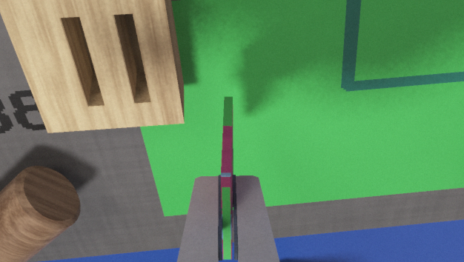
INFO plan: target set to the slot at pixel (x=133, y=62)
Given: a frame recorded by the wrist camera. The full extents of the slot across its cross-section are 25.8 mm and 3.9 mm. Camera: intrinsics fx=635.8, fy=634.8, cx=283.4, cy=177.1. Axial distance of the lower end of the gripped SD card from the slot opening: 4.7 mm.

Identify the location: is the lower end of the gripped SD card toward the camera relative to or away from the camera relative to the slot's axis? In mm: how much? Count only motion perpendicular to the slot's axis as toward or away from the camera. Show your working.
Leading end at (229, 137), slot at (133, 62)
Gap along the axis ≈ 4.7 mm
Pushed straight in, it lands at (228, 124)
Its miss has a component of 60.7 px away from the camera
Scale that way ≈ 3.05 px/mm
Offset = 60.7 / 3.05 = 19.9 mm
Answer: 19.9 mm away
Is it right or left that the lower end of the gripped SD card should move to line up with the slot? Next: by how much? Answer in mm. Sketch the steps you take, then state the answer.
Leading end at (229, 137), slot at (133, 62)
Gap along the axis ≈ 4.7 mm
Pushed straight in, it lands at (228, 124)
Its miss has a component of 93.7 px right
Scale that way ≈ 4.13 px/mm
Offset = 93.7 / 4.13 = 22.7 mm
Answer: 22.7 mm left
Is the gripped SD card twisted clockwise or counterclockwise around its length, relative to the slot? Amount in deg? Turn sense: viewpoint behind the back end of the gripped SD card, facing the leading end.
3° clockwise
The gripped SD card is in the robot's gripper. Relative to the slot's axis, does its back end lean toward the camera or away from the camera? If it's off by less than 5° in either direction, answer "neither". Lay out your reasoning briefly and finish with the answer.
If it were straight, the gripped SD card would be seen about 46° from end-on
It's seen about 34° from end-on
Its back end leans 46 - 34 = 12° toward the camera, so its leading end points away from the camera
Answer: toward
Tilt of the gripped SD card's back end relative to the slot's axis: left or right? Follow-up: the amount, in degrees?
4° left
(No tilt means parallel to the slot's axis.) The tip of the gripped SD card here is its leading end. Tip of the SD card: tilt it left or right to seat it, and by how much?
Left by 4°
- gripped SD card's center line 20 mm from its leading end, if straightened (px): (233, 198)
